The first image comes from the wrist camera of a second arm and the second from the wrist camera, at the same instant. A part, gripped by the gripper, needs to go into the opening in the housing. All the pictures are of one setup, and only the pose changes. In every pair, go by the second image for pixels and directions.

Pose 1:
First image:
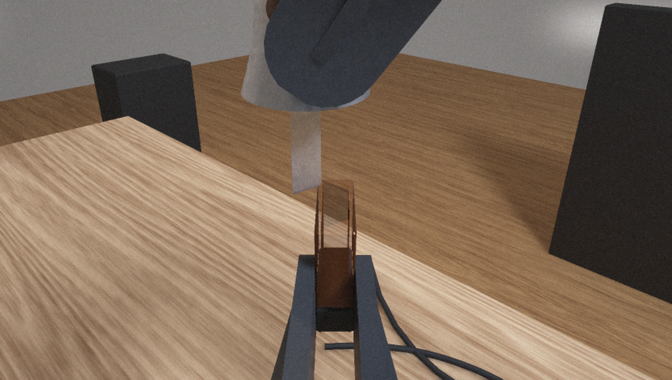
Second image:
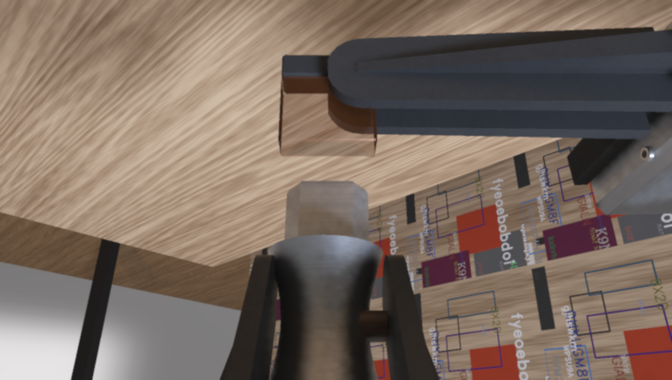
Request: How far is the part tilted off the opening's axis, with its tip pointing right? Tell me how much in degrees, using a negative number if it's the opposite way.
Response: 0.8
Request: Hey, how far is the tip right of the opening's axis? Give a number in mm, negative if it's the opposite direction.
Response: 0
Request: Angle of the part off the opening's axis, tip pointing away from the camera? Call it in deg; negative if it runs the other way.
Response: 0.0
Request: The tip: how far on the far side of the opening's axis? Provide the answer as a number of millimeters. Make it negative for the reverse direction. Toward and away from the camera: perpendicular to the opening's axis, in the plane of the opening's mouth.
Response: 7
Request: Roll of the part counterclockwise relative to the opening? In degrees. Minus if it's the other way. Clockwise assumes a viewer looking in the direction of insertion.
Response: 2.3

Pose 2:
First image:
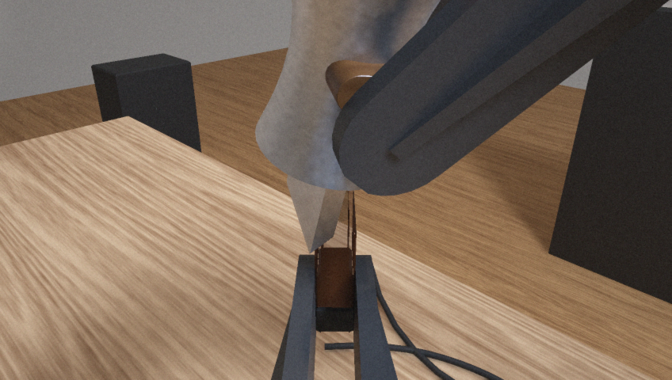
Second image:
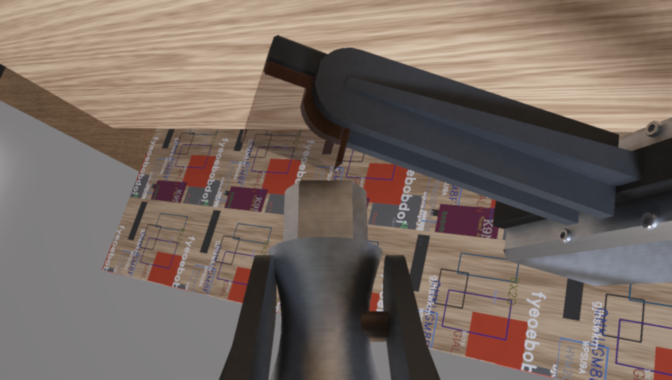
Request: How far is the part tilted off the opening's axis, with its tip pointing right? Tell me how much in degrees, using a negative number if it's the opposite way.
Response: -12.4
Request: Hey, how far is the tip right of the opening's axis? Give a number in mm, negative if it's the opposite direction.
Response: 11
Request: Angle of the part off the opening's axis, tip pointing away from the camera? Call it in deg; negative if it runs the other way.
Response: 9.3
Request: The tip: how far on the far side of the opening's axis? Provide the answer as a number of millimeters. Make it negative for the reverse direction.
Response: 7
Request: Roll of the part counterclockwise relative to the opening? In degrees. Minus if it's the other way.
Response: 17.3

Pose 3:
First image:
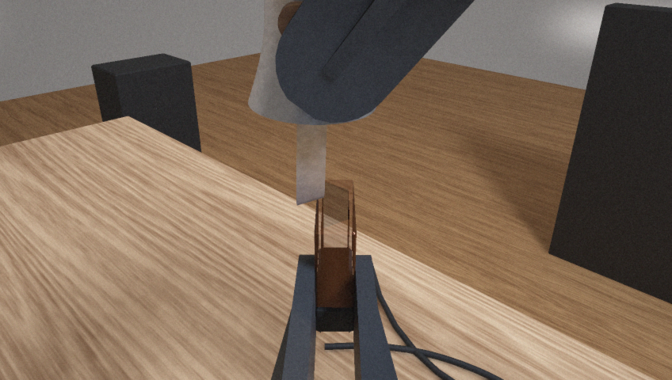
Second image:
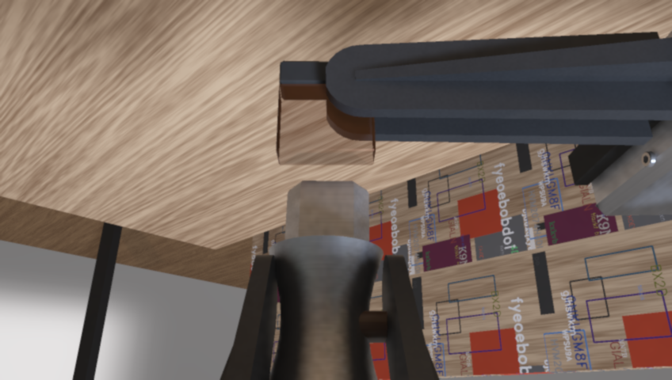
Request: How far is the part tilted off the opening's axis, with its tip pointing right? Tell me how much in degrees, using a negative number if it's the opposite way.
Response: 1.1
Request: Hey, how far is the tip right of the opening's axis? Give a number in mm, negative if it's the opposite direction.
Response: 0
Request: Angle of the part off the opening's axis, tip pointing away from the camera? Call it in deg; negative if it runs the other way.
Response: 1.9
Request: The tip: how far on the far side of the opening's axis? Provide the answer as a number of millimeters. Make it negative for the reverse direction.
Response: 6
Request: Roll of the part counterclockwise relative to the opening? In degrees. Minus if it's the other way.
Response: 2.0

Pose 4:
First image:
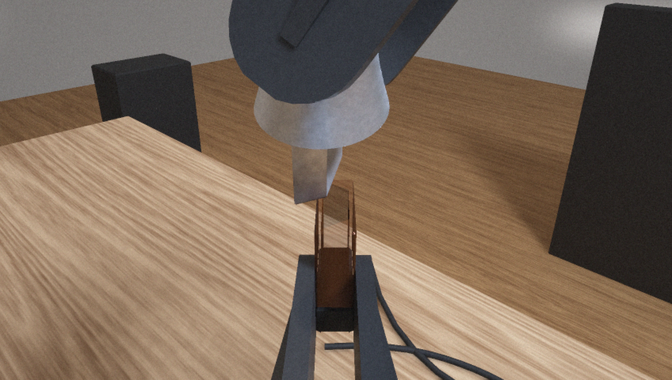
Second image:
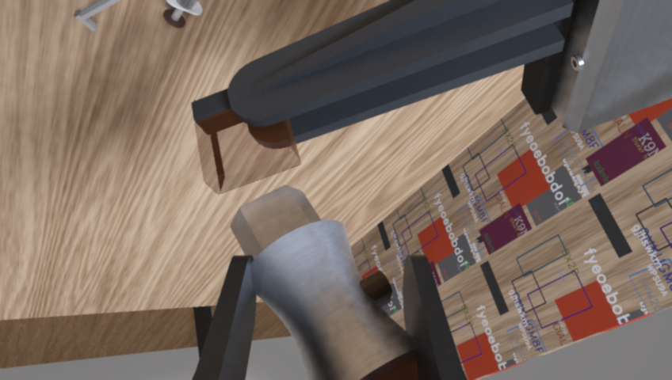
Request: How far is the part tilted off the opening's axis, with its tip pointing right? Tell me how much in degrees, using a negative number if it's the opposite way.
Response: -15.1
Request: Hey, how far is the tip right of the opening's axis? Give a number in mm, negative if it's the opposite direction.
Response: 1
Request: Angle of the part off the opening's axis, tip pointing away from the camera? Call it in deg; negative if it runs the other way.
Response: 5.2
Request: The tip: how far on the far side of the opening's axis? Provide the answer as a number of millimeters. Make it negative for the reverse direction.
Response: 3
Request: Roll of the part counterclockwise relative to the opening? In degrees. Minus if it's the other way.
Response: -14.1

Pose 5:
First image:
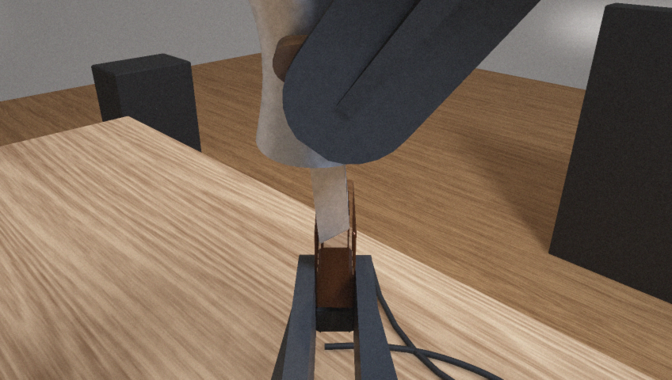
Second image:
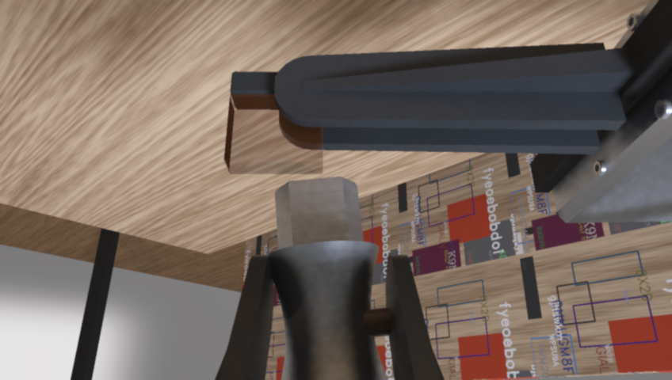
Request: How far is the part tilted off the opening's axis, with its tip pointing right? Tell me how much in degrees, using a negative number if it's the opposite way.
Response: -5.7
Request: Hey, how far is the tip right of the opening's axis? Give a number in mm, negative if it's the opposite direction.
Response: 11
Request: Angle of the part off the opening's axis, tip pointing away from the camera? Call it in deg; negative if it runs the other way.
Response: -4.6
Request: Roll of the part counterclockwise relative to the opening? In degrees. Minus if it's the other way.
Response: 0.4

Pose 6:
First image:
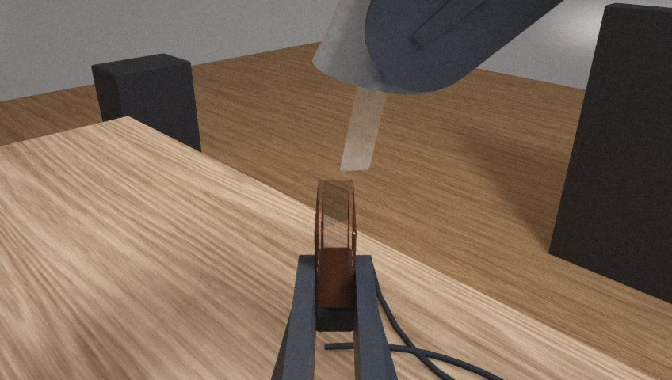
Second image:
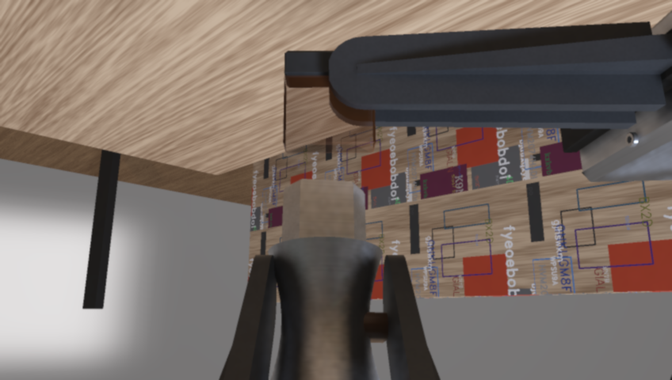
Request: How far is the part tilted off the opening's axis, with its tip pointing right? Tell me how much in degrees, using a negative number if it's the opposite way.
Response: 0.3
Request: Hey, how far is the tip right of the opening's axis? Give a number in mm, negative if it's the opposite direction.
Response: -1
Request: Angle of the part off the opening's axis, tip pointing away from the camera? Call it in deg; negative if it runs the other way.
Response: 10.0
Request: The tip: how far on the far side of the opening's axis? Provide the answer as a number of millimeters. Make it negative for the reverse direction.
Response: -5
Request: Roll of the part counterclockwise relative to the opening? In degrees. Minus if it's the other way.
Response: -6.9
